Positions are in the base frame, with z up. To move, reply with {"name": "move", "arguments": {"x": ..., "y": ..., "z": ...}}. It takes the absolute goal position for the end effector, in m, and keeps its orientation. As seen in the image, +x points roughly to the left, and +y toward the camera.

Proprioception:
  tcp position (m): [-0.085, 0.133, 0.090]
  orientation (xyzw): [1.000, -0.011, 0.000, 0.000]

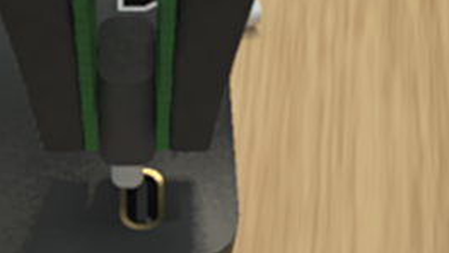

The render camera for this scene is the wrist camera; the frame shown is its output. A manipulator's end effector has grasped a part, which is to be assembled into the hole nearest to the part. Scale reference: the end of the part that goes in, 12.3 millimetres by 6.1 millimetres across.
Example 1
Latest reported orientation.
[1.000, -0.011, 0.000, 0.000]

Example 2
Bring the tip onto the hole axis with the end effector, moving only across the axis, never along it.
{"name": "move", "arguments": {"x": -0.088, "y": 0.138, "z": 0.090}}
